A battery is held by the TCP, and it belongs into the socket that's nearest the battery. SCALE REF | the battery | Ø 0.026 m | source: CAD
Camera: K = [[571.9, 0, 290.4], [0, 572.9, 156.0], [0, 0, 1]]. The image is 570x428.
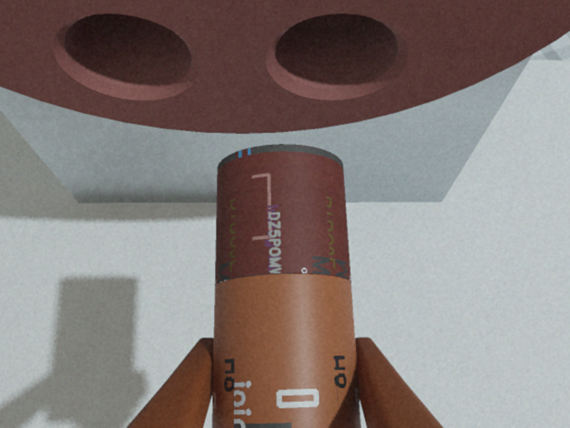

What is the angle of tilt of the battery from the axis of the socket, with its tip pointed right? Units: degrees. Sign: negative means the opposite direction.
-1

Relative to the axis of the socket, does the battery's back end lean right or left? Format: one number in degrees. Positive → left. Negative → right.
-1

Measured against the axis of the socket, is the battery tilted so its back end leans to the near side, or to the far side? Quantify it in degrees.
5° to the far side

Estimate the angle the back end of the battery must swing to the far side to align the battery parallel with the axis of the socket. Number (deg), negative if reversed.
-5

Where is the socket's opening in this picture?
[336, 61]

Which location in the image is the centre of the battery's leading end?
[280, 167]

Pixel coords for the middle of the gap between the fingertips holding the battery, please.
[285, 354]

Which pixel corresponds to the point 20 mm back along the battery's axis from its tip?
[282, 264]

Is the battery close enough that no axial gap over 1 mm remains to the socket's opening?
no

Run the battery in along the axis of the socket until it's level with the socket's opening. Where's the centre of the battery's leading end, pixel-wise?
[280, 62]
